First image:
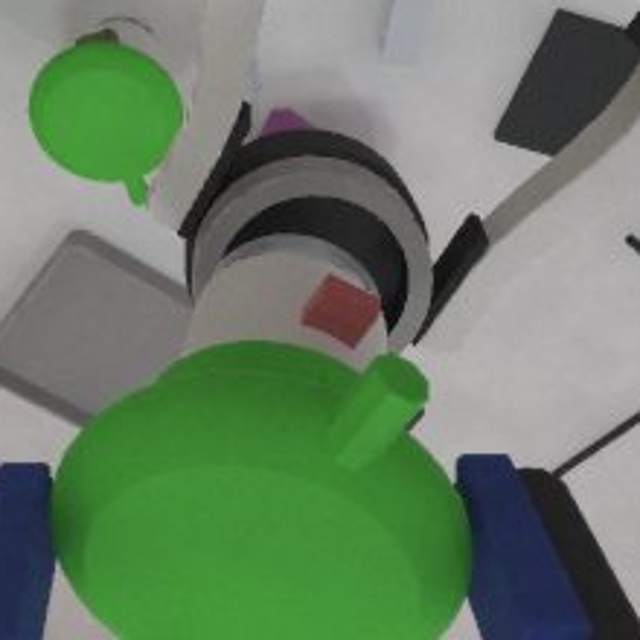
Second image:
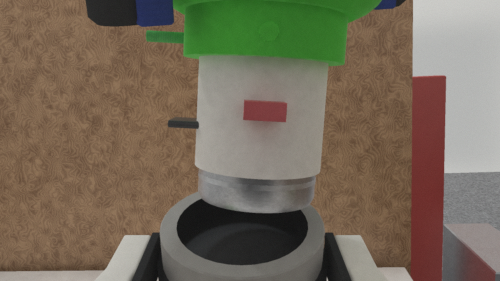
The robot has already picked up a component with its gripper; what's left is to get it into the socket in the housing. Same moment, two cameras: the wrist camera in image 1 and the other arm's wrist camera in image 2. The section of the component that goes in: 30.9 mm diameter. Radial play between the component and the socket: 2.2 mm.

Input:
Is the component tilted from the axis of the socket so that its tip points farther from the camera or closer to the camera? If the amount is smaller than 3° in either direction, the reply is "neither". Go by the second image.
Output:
closer

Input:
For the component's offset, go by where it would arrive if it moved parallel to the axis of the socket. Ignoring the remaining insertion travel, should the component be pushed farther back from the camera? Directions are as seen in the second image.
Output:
No.

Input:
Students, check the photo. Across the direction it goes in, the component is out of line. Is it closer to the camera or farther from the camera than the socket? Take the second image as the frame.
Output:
Farther

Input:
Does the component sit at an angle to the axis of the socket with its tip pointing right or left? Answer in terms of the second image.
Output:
left

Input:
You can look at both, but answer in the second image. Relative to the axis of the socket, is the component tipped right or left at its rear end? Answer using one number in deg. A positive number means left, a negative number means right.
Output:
-3

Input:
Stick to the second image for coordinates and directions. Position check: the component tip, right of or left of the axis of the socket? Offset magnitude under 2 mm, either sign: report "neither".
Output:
right

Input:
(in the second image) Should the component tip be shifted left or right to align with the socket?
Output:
left

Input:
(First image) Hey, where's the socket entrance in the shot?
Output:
[312, 286]

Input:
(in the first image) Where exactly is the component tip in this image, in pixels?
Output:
[293, 303]

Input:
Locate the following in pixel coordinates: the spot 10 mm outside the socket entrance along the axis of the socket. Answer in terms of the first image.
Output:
[318, 309]

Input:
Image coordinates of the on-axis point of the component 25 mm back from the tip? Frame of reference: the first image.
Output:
[278, 397]

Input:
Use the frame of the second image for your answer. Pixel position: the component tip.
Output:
[255, 196]

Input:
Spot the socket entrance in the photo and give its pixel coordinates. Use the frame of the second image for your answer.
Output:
[242, 222]

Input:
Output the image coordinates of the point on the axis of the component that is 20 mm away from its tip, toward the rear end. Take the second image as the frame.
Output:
[259, 122]

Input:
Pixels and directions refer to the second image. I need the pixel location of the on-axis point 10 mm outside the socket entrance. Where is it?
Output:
[242, 190]

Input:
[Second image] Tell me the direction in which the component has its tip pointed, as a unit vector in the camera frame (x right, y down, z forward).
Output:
[-0.05, 0.99, 0.13]

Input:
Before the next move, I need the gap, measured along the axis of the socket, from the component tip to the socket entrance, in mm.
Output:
7

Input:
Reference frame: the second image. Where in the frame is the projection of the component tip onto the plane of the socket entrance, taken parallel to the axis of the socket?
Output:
[255, 218]

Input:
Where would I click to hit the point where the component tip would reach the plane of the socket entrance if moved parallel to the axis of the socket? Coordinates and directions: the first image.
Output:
[290, 287]

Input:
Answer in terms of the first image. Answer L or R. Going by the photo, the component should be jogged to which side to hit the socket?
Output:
R

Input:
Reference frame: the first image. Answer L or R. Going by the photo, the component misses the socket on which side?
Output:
L
